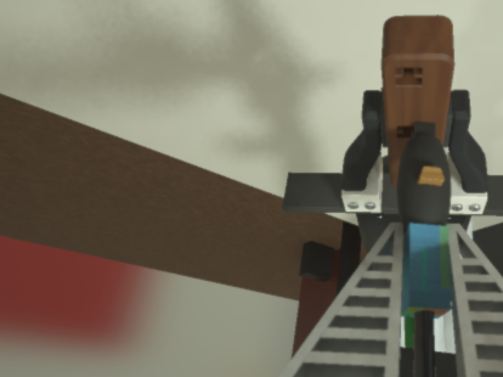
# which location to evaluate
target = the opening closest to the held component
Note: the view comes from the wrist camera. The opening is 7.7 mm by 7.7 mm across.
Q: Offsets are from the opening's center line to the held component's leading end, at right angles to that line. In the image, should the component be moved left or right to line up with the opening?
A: Left

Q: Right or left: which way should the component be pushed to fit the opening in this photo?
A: It should be pushed to the left.

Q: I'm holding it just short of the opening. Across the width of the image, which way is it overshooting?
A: To the right.

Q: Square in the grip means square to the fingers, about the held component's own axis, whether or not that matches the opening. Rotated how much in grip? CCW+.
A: -10°

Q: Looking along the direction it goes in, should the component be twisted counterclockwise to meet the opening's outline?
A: Yes.

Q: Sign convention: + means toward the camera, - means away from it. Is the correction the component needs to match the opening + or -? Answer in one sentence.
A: The correction is -.
